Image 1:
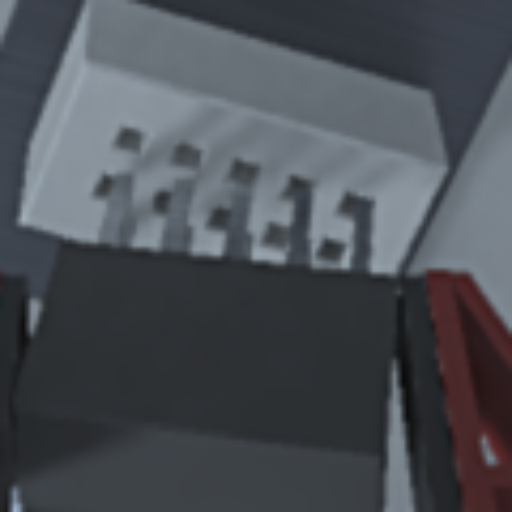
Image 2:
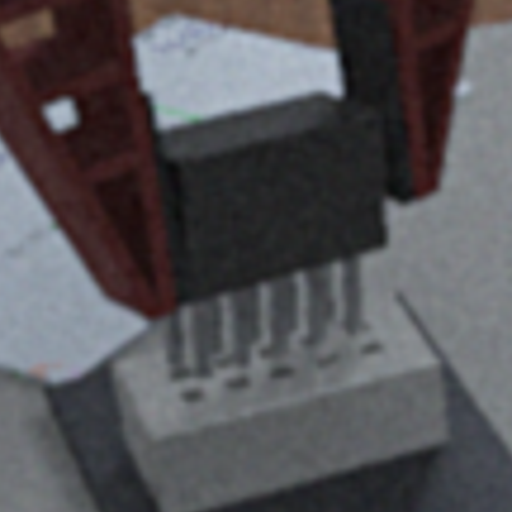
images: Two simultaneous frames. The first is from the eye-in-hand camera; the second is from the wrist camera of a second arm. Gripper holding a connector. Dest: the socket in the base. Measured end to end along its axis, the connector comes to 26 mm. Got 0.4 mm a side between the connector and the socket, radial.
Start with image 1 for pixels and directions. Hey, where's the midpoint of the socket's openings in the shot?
(233, 198)

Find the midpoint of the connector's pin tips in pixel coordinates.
(244, 215)

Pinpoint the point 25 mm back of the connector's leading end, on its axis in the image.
(199, 472)

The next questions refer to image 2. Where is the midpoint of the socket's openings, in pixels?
(275, 360)

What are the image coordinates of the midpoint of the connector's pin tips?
(266, 347)

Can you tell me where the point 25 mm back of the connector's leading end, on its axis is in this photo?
(254, 134)

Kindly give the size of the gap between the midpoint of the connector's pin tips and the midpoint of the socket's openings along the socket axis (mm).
2.2 mm

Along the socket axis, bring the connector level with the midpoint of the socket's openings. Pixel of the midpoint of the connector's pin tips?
(269, 363)

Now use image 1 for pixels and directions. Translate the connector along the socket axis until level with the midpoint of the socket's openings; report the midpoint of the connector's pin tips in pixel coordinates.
(243, 197)

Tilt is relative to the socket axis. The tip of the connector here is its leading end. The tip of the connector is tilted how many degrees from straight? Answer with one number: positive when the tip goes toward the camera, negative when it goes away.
+4°

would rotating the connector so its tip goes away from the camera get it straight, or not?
yes

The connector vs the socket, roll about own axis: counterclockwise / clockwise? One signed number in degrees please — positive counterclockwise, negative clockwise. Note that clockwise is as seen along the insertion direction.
20

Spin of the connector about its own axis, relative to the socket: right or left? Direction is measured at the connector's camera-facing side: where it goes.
Left

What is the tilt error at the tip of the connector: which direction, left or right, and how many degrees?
Right, 10°
